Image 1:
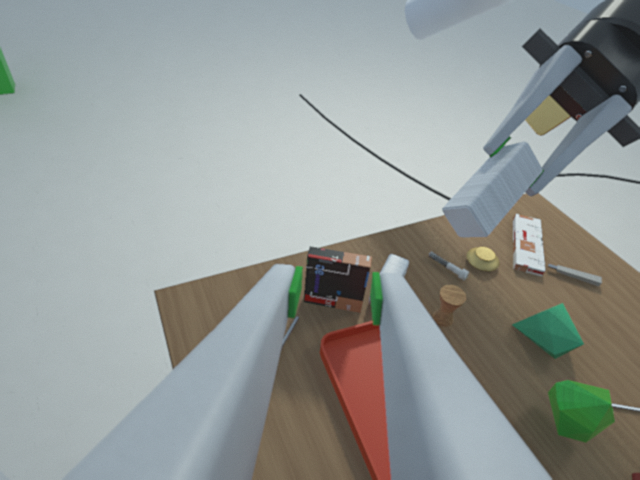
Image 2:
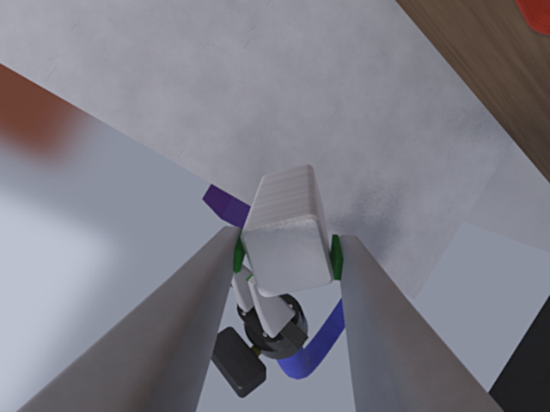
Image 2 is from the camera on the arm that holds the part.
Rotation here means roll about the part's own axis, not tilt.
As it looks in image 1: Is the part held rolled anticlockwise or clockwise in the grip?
clockwise
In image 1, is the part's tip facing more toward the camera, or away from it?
toward
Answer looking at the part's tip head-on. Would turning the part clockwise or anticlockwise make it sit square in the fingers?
anticlockwise
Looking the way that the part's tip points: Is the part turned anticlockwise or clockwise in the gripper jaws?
anticlockwise
